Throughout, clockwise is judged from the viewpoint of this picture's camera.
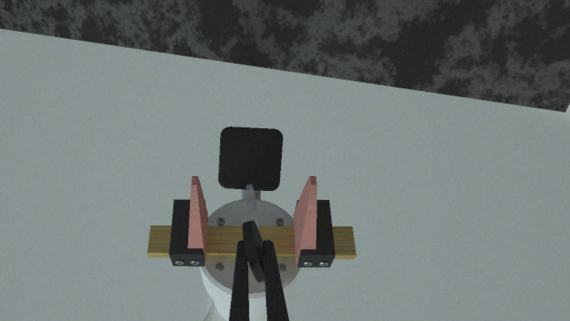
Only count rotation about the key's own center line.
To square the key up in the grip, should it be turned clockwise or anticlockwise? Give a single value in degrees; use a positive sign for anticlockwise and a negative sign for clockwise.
-18
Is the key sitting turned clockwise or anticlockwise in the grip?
Anticlockwise
